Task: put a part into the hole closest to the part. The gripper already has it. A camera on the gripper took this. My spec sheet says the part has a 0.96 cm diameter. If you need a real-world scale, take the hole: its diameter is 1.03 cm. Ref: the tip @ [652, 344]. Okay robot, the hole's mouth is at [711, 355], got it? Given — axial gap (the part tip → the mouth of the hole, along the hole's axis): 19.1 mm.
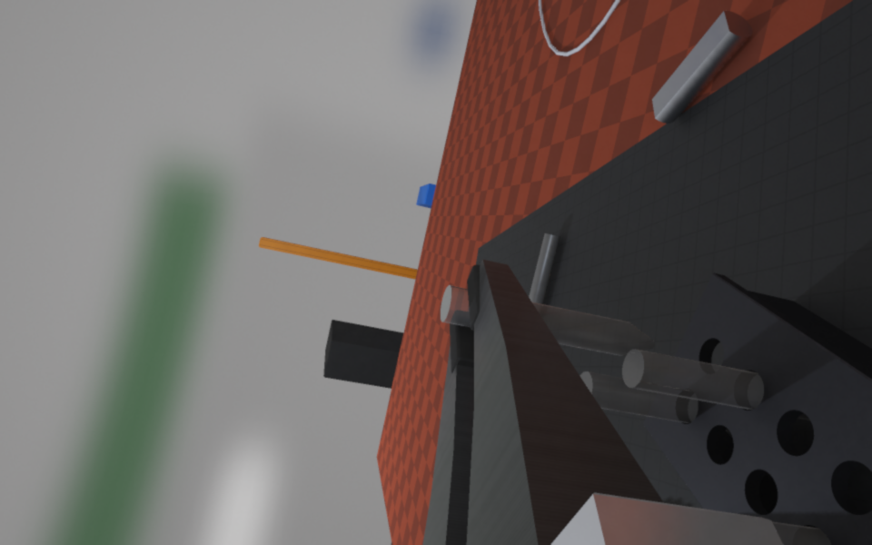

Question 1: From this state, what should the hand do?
It's lined up and straight, so slide it straight in.
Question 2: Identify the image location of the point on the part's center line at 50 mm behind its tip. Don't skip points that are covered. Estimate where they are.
[482, 310]
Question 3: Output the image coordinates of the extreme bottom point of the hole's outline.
[708, 373]
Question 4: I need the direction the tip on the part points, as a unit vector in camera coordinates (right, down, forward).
[0.96, 0.20, 0.21]
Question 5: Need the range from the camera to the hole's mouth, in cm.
18.2 cm
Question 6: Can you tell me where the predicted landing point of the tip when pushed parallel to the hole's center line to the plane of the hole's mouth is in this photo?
[711, 356]
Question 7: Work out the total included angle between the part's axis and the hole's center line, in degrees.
1°
